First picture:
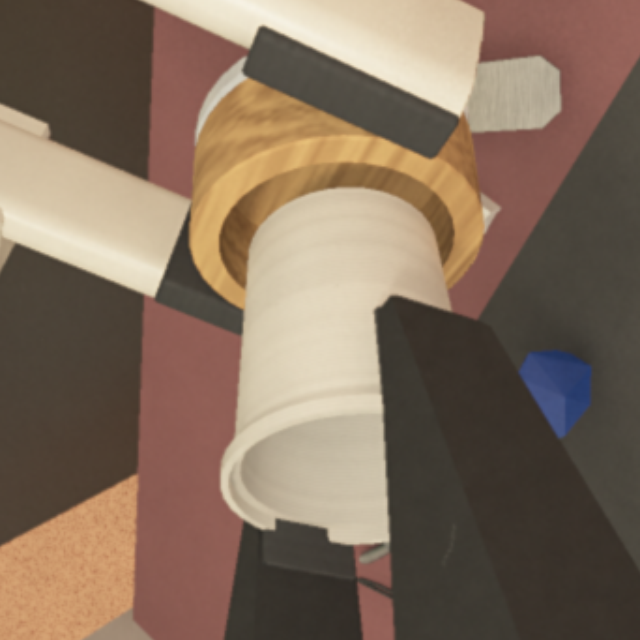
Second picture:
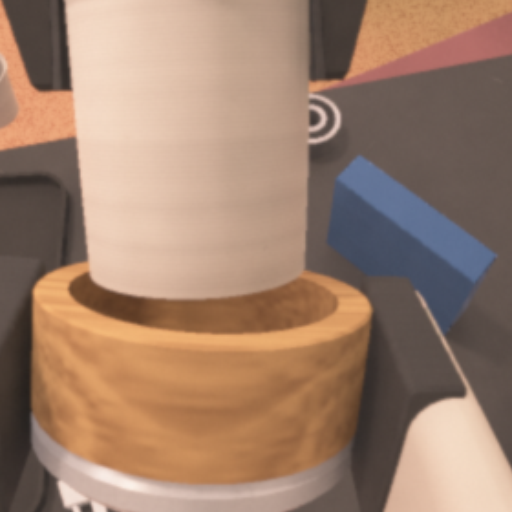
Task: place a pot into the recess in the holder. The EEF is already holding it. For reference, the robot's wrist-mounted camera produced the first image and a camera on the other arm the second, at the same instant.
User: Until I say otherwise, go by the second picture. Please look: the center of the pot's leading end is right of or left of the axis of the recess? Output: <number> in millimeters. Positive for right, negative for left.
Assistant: -1
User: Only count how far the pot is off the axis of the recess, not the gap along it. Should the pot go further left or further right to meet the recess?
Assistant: right
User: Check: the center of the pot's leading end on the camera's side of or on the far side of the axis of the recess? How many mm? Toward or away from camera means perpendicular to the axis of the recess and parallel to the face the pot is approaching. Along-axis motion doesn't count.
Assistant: far side, 1 mm
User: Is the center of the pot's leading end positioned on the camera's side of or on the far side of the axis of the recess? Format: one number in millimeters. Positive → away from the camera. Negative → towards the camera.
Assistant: 1
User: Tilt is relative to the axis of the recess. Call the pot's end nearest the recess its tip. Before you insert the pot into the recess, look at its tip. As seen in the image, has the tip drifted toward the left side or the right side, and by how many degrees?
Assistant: The right side, 4.9 degrees
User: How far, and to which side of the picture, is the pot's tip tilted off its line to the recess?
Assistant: 4.9° to the right
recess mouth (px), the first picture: [335, 247]
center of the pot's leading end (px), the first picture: [341, 259]
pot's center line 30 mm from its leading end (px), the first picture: [353, 421]
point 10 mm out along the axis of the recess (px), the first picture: [337, 298]
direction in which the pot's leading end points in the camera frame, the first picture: [0.00, -0.83, 0.56]
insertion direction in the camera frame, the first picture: [0.01, -0.88, 0.48]
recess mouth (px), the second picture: [203, 291]
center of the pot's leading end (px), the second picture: [197, 268]
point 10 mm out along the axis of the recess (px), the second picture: [208, 219]
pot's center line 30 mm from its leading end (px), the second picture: [189, 46]
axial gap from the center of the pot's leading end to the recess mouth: 3 mm
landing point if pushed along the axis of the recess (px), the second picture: [195, 290]
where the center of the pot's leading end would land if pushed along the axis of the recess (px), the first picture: [341, 243]
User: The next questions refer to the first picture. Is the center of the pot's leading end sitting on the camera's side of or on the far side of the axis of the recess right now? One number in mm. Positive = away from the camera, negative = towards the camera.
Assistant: -1
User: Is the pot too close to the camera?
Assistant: Yes.
